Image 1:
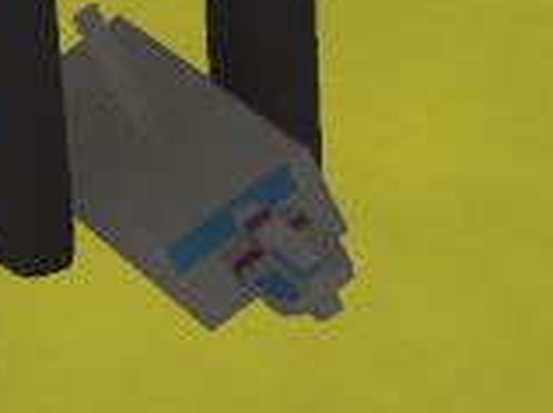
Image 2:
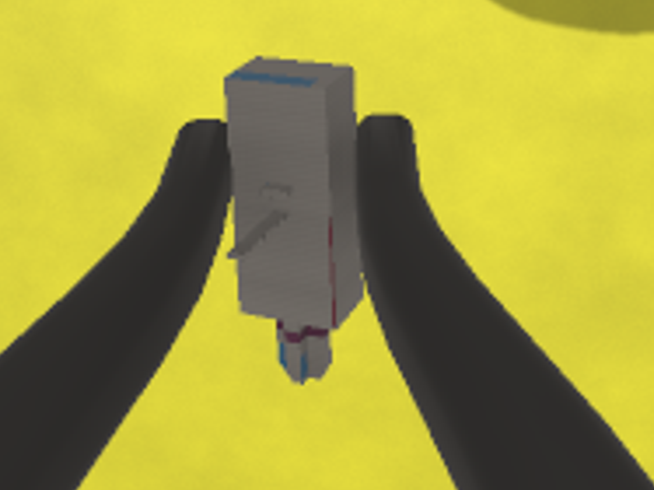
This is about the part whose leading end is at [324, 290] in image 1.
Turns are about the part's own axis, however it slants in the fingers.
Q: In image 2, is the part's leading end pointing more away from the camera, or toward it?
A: Away
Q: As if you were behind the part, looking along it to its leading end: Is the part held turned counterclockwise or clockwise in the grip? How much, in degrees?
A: 23 deg clockwise
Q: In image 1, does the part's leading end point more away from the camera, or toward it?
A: Toward
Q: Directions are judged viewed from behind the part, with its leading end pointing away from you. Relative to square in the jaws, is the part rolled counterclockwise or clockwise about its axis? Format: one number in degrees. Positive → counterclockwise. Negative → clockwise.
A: -23
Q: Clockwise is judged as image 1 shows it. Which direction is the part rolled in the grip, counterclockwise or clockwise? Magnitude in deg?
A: 23 deg counterclockwise
